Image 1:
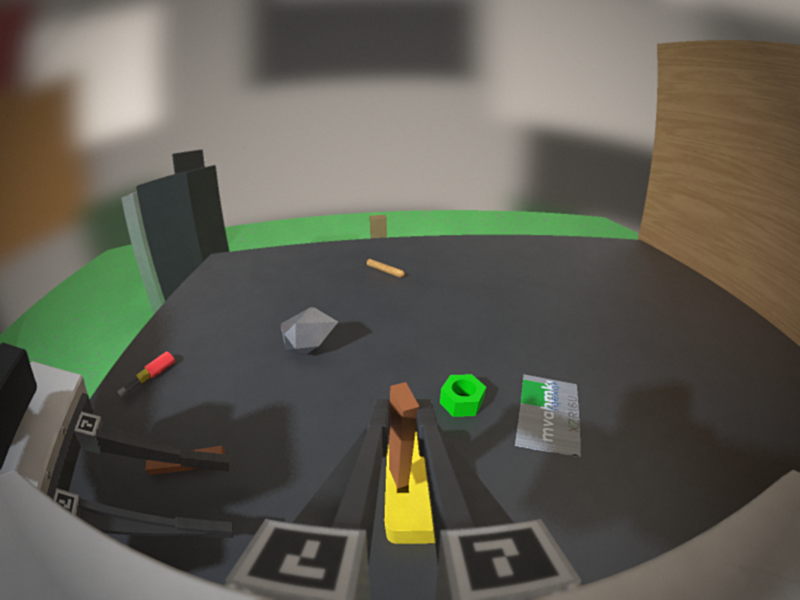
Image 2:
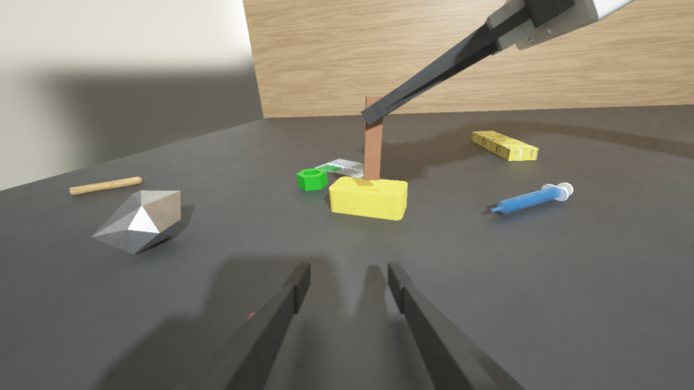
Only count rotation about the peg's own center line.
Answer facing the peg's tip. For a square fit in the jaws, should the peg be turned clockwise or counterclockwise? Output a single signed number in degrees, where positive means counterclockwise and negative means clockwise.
21.3
